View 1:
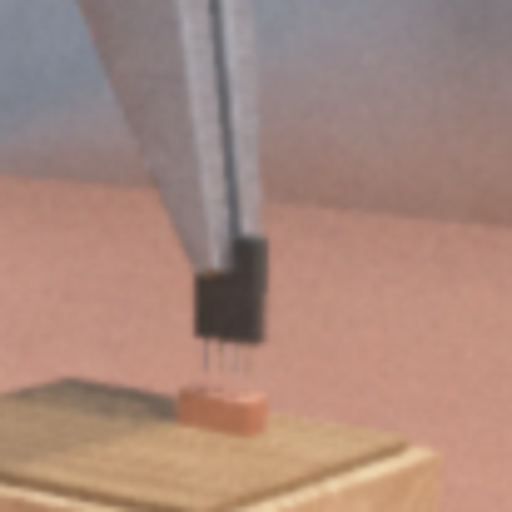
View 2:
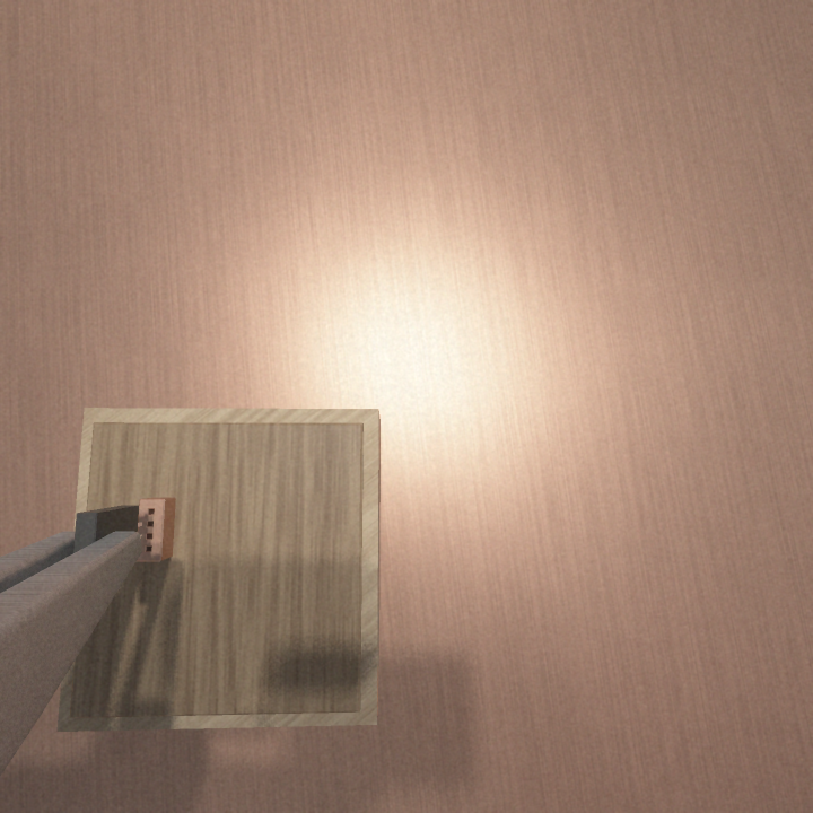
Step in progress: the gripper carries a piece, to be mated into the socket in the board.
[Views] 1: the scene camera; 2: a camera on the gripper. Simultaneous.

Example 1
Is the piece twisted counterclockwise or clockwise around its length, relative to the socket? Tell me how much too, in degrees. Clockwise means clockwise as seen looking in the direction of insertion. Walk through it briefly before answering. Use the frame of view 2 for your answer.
Across its tip, its midline runs from [138, 551] to [141, 509]
Matched to the socket, that would run from [138, 551] to [141, 509]
So it's rolled about 0°
Answer: 0 deg

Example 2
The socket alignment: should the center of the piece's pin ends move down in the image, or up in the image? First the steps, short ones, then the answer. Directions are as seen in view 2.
Tip at [139, 530], socket at [149, 530]
Gap along the axis ≈ 4.3 mm
Pushed straight in, it lands at [147, 528]
Its miss has a component of 2.3 px up in the image
Scale that way ≈ 3.46 px/mm
Offset = 2.3 / 3.46 = 0.7 mm
Answer: down

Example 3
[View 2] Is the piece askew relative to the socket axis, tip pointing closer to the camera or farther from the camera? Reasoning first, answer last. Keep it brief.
If it were straight, the piece would be seen about 27° from end-on
It's seen about 23° from end-on
Its rear end leans 27 - 23 = 4° closer to the camera, so its tip points farther from the camera
Answer: farther
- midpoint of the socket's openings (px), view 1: [223, 392]
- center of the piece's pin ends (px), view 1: [228, 372]
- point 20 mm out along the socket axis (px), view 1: [229, 297]
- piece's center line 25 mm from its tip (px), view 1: [230, 253]
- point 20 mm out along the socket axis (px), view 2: [111, 540]
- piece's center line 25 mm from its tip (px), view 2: [93, 544]
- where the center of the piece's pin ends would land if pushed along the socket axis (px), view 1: [227, 392]
